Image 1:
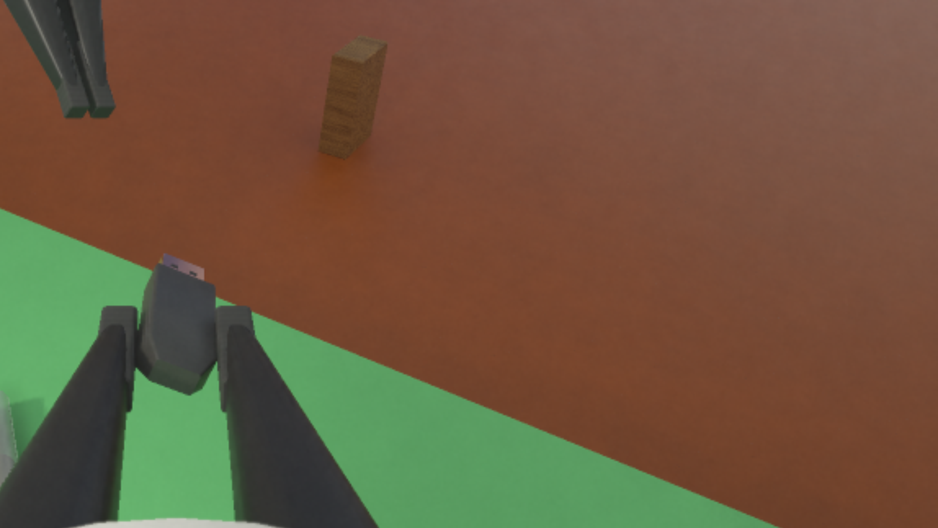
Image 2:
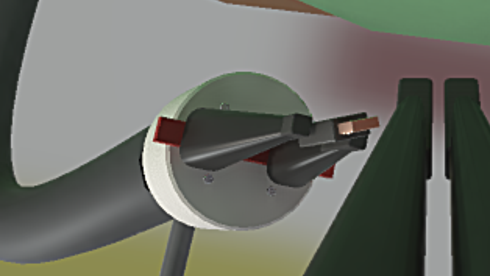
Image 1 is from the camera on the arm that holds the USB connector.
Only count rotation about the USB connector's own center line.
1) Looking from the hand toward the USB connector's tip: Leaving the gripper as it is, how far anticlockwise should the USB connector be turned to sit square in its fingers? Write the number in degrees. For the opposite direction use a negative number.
23

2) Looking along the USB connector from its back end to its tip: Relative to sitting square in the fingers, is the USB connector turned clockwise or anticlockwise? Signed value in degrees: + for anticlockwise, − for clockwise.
-23

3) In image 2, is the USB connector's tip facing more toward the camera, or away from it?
Toward
